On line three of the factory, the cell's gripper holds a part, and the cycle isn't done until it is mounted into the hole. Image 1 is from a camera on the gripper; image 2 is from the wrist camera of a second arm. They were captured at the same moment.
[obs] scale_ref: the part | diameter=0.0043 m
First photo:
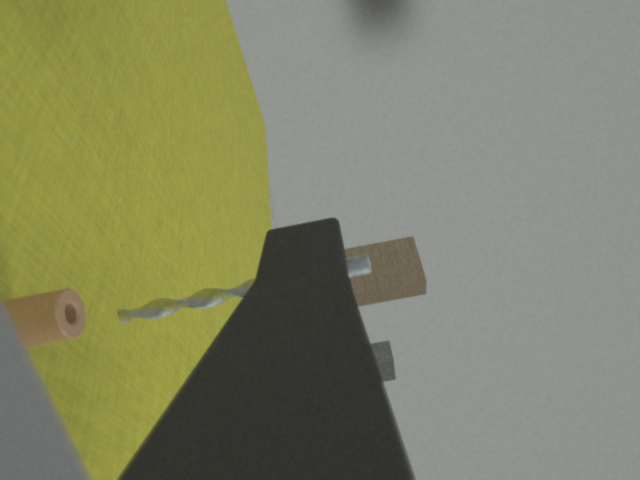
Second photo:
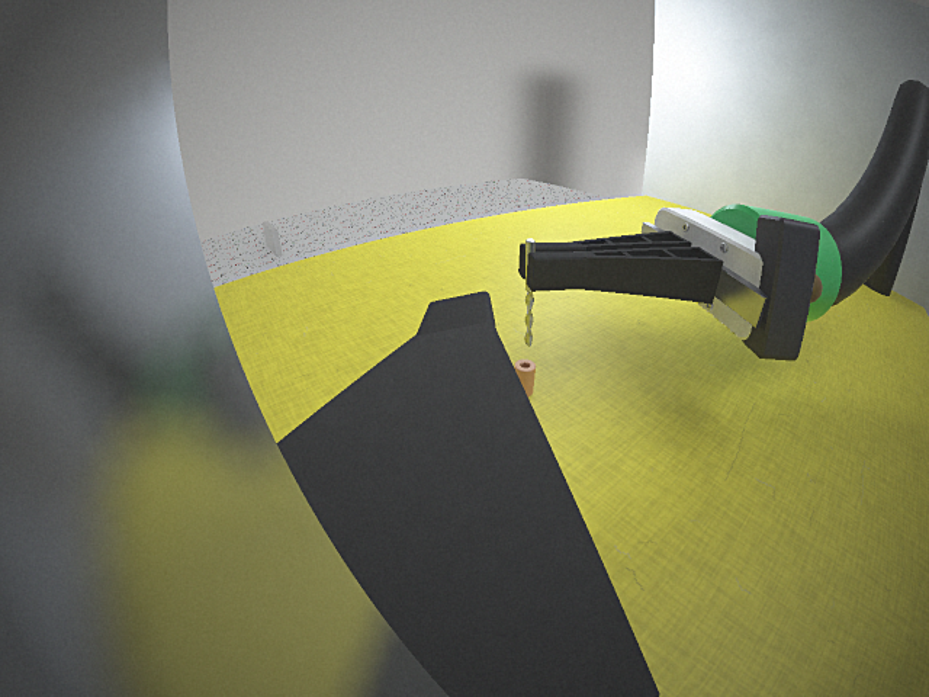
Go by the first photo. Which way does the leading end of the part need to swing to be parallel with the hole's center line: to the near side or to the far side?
Far side
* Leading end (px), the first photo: (120, 316)
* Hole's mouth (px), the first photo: (72, 313)
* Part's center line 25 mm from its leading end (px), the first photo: (233, 292)
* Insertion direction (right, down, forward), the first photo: [-0.98, 0.19, 0.06]
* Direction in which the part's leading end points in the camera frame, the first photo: [-0.98, 0.21, 0.02]
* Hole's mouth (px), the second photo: (525, 364)
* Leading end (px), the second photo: (528, 344)
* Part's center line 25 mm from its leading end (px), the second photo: (529, 300)
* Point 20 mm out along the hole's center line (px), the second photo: (528, 331)
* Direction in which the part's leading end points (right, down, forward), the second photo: [0.04, 0.83, 0.55]
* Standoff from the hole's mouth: 10.7 mm
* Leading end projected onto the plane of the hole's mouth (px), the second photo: (526, 362)
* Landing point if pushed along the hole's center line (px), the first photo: (73, 325)
